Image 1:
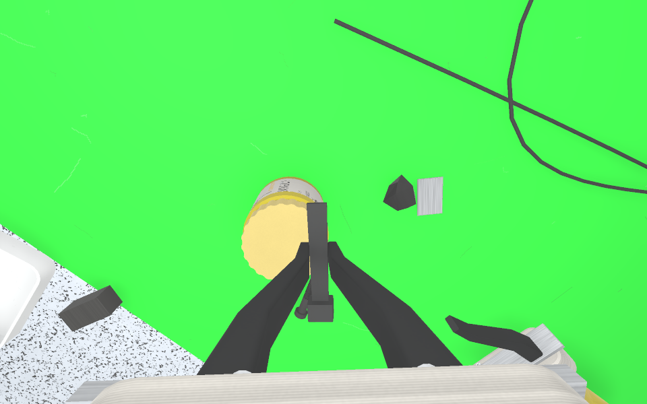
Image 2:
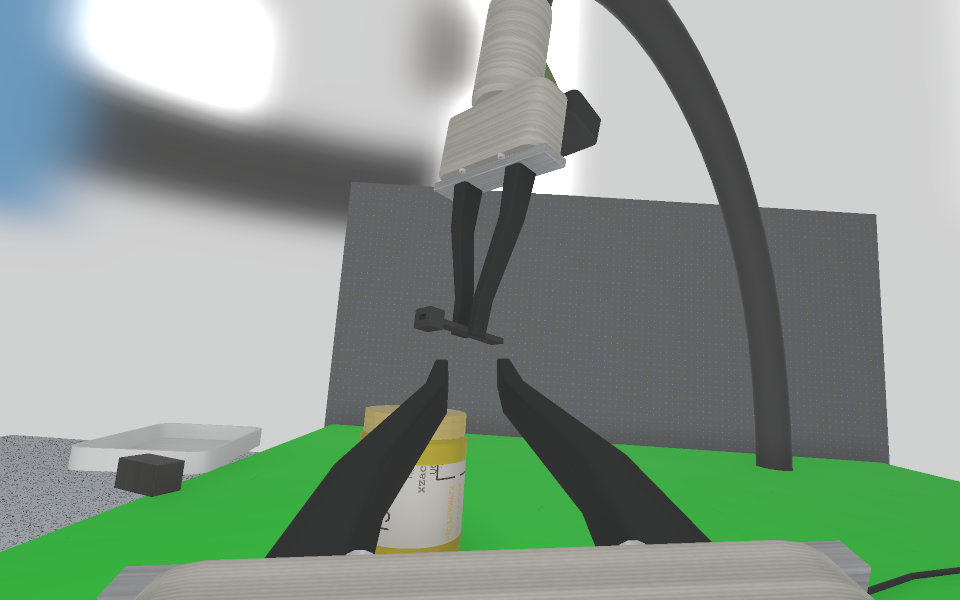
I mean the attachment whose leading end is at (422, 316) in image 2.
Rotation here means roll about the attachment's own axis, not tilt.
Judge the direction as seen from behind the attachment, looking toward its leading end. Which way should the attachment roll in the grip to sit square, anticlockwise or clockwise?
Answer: anticlockwise

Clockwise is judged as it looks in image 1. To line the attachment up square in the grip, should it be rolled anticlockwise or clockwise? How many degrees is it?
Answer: 6.3 degrees anticlockwise

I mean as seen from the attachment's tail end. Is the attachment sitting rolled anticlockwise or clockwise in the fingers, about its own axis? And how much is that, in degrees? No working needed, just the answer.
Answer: 6.3 degrees clockwise

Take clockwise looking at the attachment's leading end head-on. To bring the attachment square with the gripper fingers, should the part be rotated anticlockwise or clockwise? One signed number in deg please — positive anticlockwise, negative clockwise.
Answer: -6.3
